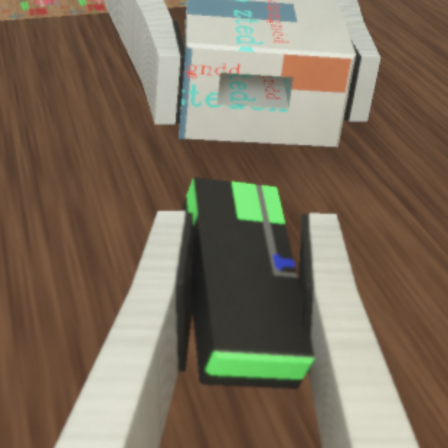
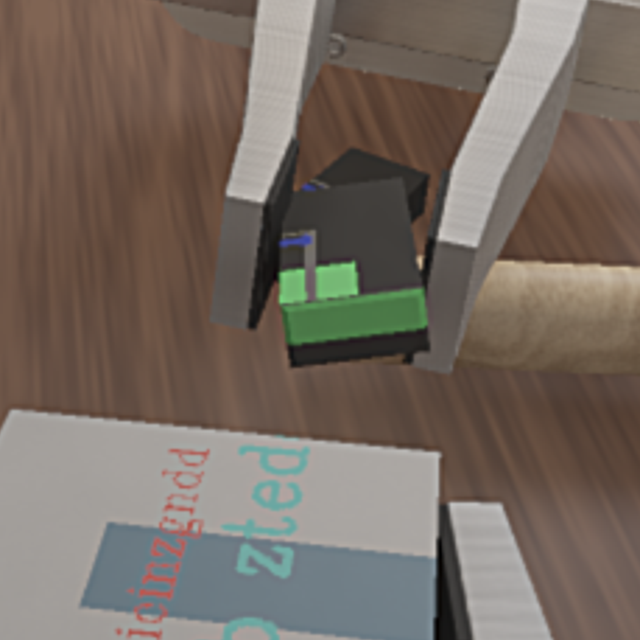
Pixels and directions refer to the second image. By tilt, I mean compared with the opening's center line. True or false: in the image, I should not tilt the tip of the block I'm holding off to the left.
False

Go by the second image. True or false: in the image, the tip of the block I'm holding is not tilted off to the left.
True

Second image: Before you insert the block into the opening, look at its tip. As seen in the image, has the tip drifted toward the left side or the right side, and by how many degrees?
The right side, 4.9 degrees

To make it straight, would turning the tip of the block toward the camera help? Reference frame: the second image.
No

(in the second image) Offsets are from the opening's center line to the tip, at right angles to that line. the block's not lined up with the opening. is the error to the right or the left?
to the right

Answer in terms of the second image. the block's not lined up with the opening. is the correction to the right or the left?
to the left
